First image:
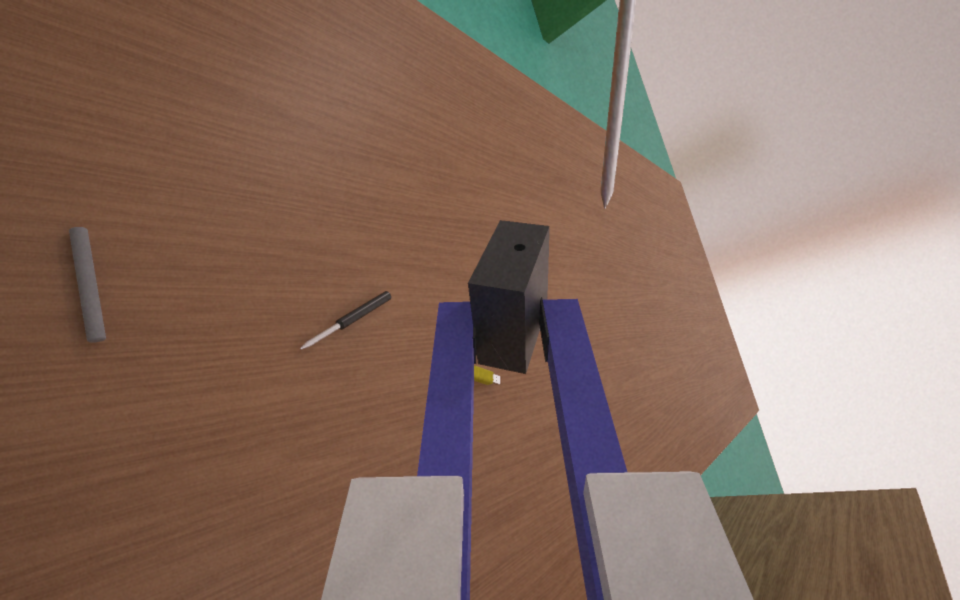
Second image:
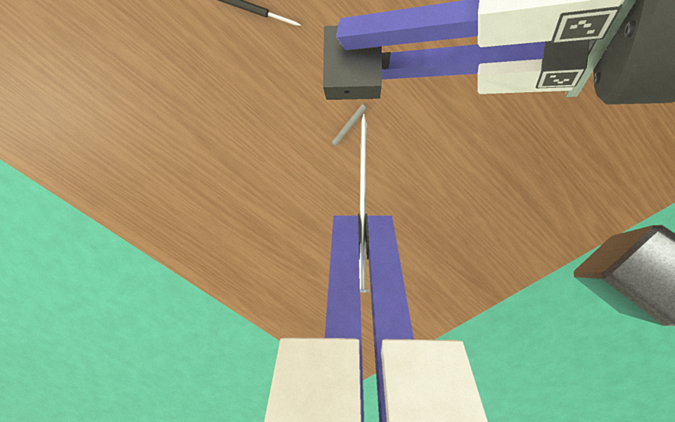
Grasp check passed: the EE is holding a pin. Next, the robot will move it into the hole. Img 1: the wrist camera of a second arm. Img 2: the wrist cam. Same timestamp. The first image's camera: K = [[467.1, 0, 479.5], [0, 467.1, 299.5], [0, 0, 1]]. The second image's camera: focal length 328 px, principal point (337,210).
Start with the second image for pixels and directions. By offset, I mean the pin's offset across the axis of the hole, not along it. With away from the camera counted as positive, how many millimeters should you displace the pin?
22.1 mm

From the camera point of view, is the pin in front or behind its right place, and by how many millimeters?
In front, 22.1 mm

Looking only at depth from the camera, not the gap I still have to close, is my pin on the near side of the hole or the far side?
It's on the near side.

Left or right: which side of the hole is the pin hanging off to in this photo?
right
